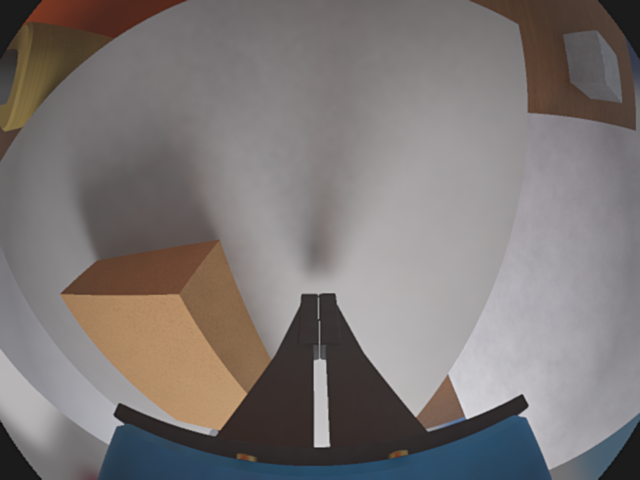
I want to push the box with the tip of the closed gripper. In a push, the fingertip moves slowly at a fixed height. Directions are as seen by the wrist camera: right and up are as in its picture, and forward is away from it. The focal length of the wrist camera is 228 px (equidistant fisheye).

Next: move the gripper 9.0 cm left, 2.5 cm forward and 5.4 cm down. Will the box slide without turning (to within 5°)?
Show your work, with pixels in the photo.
The push goes from (318, 301) to (188, 358).
In the photo, it goes mostly left.
The center of mass is at (184, 365). Projected to the push's height, it's at (190, 353).
The push's line passes through the center of mass.
Pushing left, through the center of mass, slides it with almost no turn.
Answer: Yes.

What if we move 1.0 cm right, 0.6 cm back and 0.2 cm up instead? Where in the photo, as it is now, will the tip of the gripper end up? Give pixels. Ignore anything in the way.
(343, 301)

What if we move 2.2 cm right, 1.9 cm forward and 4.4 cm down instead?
(356, 362)

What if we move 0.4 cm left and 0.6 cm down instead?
(310, 313)
